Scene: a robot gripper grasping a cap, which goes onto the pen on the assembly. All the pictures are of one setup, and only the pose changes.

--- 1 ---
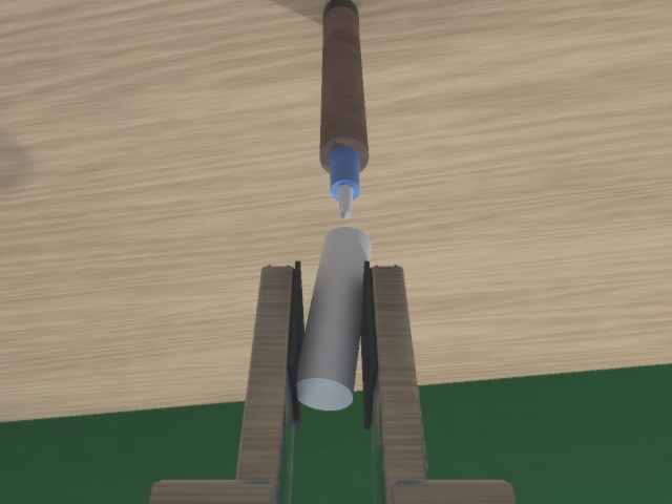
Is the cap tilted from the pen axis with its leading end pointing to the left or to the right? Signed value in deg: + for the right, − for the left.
8
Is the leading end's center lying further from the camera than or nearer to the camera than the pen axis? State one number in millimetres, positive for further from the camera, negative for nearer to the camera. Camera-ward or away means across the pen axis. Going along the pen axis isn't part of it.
2.5
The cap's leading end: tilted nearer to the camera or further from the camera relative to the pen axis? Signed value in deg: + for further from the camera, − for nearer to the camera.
1
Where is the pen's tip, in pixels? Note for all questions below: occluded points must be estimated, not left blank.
(345, 215)
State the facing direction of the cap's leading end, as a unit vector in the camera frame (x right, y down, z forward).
[0.13, -0.70, 0.70]
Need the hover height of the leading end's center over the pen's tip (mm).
7.5

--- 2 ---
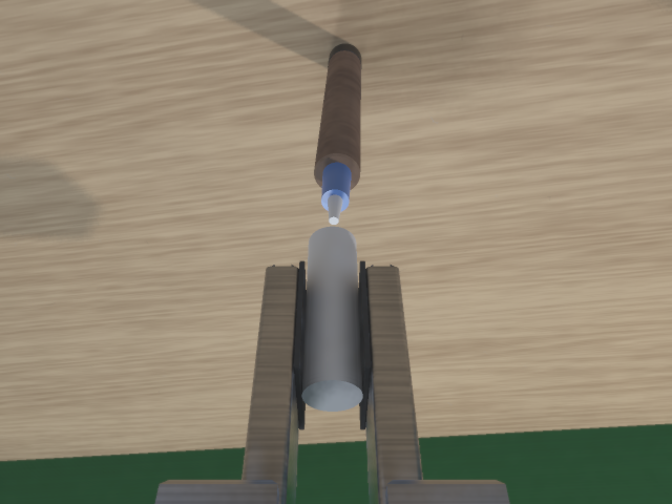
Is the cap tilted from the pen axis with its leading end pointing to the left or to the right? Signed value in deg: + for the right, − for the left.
-3
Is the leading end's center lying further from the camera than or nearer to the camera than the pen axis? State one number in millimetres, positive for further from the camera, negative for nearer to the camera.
-2.4
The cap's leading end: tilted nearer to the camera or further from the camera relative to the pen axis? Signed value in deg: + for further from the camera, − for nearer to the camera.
-7
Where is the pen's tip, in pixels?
(333, 220)
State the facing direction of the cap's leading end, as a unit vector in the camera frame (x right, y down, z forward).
[0.00, -0.71, 0.70]
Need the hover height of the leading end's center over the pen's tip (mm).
12.5

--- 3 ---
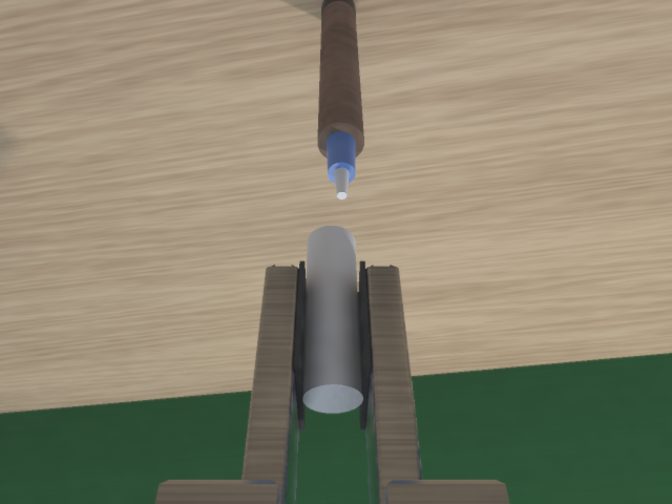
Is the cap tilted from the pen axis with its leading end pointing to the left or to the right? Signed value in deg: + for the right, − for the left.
-1
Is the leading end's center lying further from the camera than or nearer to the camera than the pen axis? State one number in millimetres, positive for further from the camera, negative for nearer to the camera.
0.2
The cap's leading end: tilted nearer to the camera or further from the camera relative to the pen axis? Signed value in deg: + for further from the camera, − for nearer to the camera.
-2
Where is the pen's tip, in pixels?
(341, 195)
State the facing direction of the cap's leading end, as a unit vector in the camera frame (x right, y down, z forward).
[-0.01, -0.74, 0.67]
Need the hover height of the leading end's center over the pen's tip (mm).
16.9

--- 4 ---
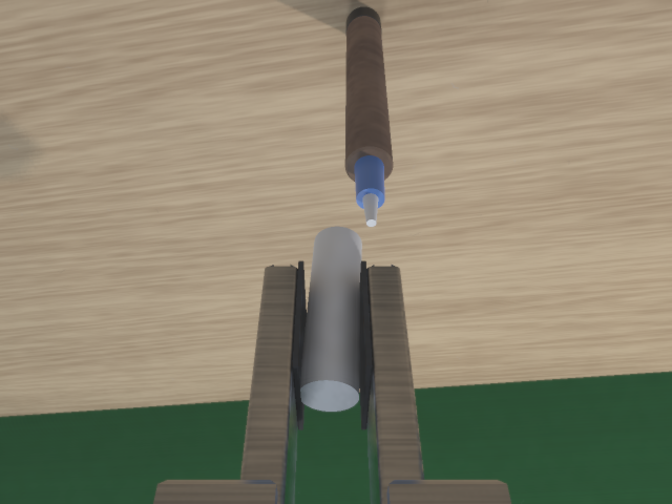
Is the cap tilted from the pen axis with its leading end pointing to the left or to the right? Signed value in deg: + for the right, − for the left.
2
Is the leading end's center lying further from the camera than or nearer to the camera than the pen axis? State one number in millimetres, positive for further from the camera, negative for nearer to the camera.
-2.3
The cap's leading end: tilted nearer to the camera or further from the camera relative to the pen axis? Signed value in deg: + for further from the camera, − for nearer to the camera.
0
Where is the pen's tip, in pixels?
(371, 223)
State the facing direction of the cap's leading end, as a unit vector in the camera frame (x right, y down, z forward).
[0.05, -0.71, 0.70]
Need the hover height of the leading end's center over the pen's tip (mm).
9.4

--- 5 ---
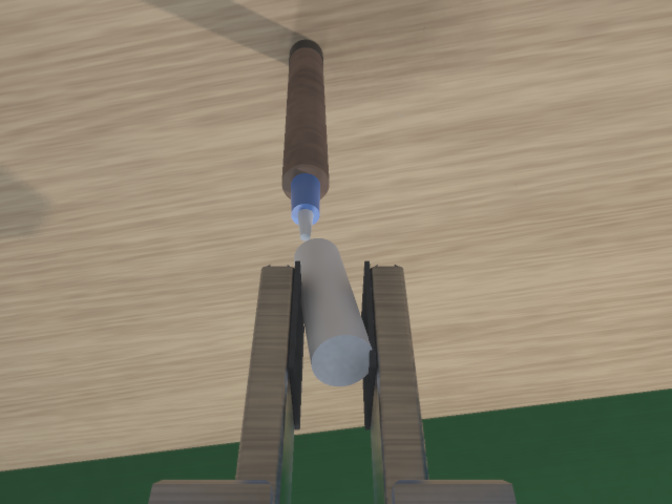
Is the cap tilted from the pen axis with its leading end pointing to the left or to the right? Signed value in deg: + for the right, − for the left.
-6
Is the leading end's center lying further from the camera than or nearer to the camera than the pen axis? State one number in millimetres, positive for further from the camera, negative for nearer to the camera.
1.0
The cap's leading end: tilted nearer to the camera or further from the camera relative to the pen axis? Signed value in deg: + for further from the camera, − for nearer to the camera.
15
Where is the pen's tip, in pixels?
(305, 237)
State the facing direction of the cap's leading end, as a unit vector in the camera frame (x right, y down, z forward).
[-0.14, -0.44, 0.89]
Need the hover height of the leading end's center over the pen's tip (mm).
7.1

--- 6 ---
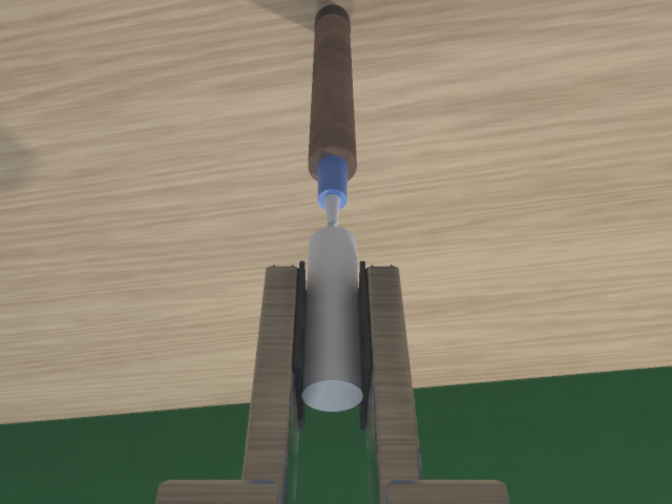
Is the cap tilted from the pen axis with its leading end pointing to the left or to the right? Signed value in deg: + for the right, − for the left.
0
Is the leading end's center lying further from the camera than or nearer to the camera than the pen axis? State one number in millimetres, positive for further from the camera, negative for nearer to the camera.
0.0
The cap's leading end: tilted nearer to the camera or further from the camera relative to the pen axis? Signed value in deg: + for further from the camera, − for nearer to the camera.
0
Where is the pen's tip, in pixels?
(332, 224)
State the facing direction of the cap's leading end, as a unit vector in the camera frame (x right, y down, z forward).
[0.00, -0.71, 0.70]
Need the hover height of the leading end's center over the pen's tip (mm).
6.5

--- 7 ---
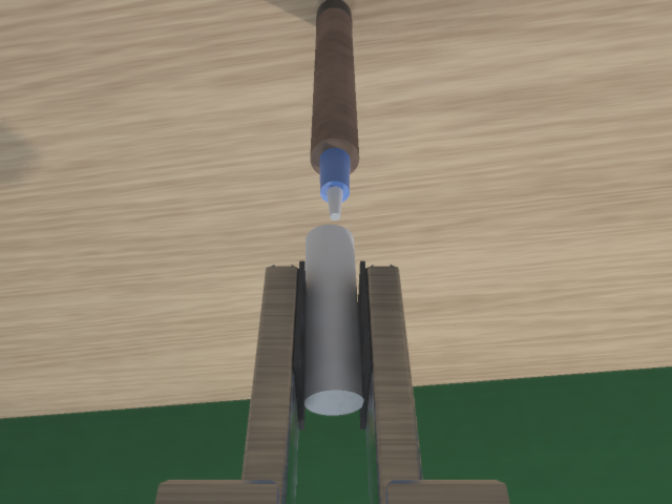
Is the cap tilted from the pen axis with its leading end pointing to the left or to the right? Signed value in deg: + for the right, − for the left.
-1
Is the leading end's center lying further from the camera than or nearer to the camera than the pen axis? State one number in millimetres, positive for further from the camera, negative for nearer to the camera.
0.6
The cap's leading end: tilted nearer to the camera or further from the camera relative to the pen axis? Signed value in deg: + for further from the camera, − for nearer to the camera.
-5
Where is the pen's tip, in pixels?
(335, 216)
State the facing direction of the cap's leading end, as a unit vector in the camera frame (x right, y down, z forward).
[-0.03, -0.77, 0.63]
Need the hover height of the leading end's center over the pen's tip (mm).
7.4

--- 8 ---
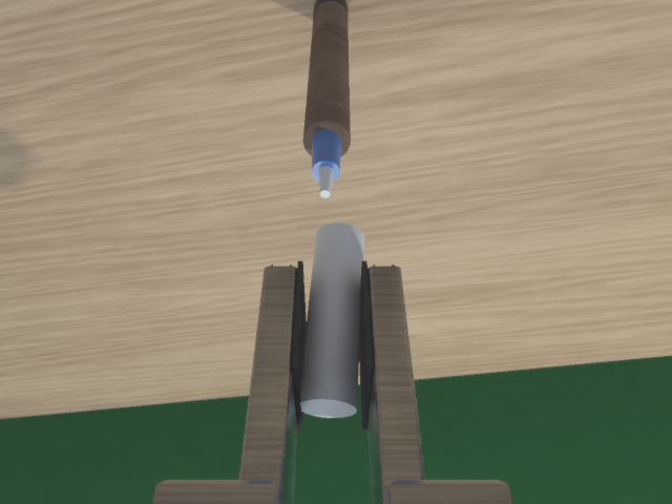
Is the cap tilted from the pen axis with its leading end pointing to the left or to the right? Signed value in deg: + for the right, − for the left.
3
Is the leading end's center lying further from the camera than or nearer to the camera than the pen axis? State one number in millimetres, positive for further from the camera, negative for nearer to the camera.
-0.7
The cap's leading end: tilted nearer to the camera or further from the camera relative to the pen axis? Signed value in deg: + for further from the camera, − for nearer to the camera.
-12
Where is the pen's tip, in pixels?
(325, 194)
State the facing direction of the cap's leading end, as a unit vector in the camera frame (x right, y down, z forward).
[0.07, -0.83, 0.55]
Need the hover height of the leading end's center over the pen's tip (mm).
16.4
